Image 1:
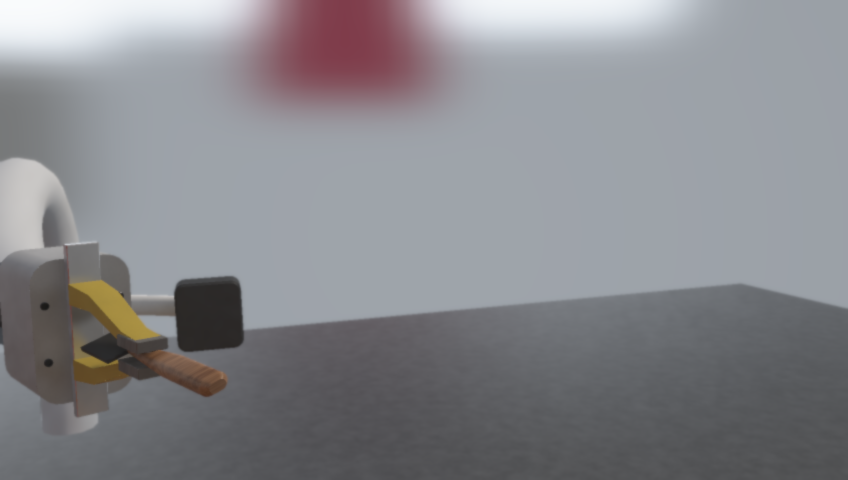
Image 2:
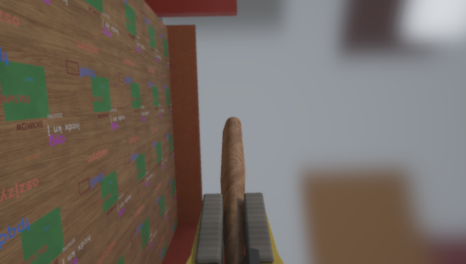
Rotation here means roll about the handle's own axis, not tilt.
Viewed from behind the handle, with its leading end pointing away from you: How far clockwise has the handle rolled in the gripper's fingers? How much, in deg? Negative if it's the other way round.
17.8

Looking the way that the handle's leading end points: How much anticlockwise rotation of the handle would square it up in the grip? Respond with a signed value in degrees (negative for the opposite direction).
17.8

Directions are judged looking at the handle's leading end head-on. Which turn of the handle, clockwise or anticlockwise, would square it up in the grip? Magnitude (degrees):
clockwise, 17.8°
